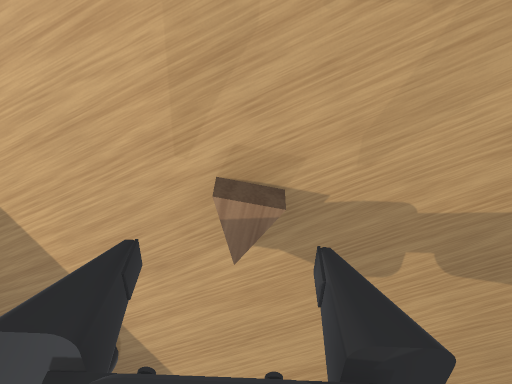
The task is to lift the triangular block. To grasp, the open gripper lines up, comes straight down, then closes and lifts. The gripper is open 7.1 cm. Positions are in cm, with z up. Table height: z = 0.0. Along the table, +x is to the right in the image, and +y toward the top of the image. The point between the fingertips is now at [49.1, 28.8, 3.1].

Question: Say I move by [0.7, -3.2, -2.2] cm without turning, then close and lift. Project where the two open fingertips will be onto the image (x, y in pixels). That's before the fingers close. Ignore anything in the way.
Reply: [176, 268] and [319, 274]

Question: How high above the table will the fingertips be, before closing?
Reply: 0.8 cm

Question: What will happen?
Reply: The fingers miss it, and close on air.
